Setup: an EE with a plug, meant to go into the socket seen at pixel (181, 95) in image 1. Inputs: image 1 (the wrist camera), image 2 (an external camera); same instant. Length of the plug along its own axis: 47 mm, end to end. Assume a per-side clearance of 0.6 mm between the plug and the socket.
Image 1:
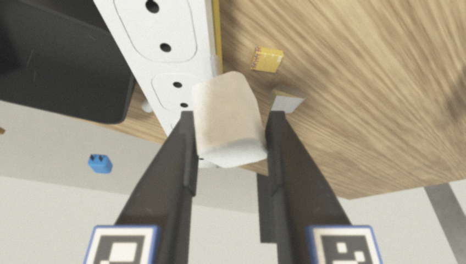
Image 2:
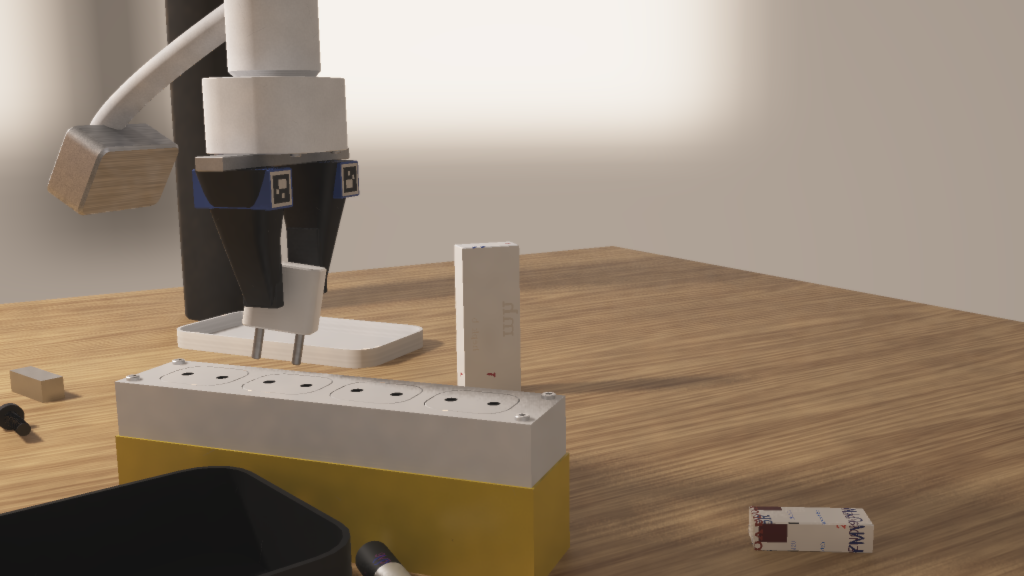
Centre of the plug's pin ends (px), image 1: [221, 69]
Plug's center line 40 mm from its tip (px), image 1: [234, 142]
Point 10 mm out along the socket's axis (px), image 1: [179, 109]
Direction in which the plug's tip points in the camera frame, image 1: [-0.16, -0.91, 0.39]
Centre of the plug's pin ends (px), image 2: [275, 361]
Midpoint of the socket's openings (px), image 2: [287, 383]
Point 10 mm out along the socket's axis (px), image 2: [286, 361]
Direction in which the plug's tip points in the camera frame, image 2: [-0.15, 0.99, 0.07]
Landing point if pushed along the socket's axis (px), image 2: [276, 365]
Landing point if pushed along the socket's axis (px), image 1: [222, 66]
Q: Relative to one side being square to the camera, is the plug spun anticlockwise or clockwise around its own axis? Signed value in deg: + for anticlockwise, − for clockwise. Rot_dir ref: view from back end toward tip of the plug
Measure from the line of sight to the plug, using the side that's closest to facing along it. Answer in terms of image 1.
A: 16
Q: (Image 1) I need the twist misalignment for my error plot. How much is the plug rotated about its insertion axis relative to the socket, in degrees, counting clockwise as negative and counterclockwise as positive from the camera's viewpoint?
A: 20°
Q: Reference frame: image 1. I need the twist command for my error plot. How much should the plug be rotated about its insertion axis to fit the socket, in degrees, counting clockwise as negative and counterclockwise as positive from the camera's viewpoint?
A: -20°
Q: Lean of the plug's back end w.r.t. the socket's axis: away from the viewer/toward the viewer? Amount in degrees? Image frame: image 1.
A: Away, 5°
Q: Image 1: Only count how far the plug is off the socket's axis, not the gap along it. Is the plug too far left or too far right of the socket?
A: right
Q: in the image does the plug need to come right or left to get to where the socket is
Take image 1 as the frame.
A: left
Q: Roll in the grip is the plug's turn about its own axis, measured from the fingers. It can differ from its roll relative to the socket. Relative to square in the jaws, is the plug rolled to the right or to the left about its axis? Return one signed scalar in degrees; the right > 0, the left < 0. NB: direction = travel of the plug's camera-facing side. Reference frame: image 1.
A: -20
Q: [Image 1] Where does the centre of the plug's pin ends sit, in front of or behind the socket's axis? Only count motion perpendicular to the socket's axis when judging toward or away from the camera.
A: In front
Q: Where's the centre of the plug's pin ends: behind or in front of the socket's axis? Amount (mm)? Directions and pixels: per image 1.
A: In front, 28 mm
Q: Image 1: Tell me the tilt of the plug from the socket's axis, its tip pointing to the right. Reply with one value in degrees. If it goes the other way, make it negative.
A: -10
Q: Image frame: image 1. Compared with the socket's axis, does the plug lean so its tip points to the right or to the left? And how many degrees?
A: Left, 10°
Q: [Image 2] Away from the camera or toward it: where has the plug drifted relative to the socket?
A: Away from it
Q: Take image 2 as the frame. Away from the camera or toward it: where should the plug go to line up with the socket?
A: Toward it
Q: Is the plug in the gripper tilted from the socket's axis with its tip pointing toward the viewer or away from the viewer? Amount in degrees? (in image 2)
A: Toward, 4°
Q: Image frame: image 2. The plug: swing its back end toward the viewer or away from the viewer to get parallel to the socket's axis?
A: Toward
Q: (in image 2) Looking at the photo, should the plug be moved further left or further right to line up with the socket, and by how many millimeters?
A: Further right, 5 mm
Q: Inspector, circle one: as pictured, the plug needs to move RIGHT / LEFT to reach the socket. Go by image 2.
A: Right
